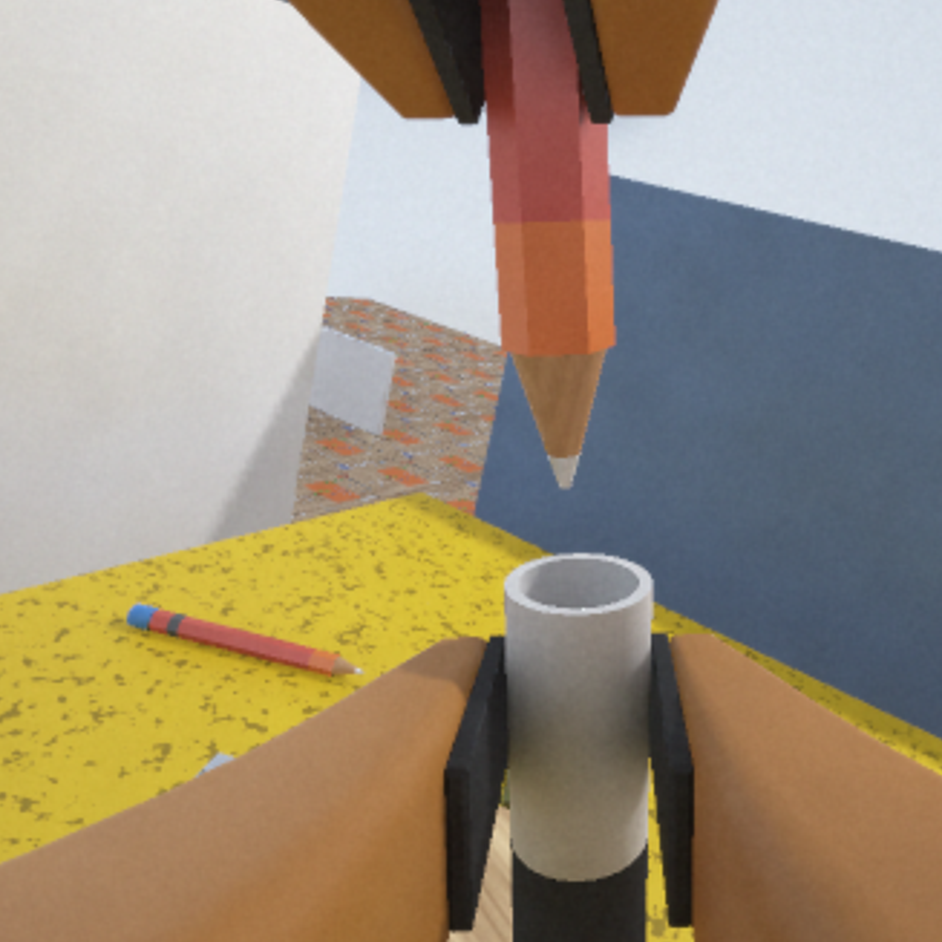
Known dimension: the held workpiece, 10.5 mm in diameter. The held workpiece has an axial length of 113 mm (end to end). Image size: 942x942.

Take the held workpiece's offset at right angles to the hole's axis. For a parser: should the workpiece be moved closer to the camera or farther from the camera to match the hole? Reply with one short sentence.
It should be moved farther from the camera.
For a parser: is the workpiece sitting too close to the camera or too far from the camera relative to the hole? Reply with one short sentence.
It is too close to the camera.
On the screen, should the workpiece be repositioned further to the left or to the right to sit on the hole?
It should be repositioned further to the right.
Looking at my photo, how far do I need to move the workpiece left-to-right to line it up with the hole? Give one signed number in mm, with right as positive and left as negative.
+1 mm
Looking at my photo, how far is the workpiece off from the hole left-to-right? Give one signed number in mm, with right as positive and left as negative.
-1 mm
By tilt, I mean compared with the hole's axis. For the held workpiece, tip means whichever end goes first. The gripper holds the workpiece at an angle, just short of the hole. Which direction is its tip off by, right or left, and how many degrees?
Right, 2 degrees
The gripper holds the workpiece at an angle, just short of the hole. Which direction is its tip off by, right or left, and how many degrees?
Right, 2 degrees
